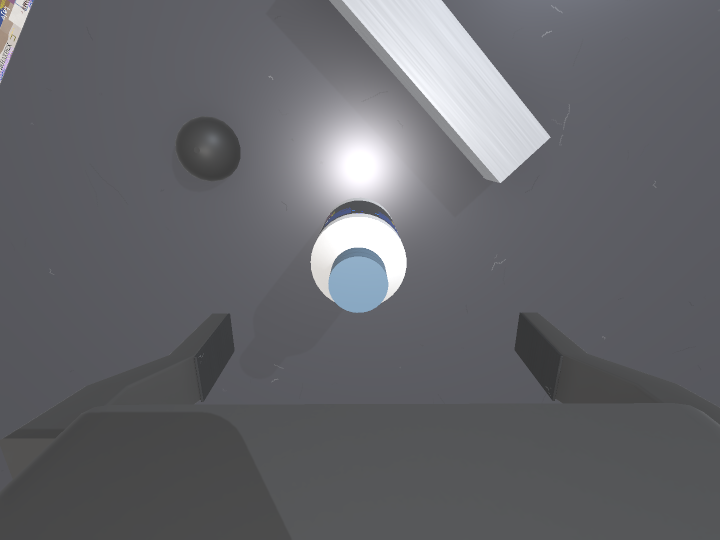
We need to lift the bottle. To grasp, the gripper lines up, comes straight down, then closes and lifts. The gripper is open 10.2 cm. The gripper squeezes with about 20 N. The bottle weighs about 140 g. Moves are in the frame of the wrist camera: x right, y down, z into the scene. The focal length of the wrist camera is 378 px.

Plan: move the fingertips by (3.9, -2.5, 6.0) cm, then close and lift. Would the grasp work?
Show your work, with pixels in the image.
Open fingertips: (347, 266) and (544, 265)
Their height above the table: 8.7 cm
Way in: a finger hits the bottle at (345, 294).
Answer: No.
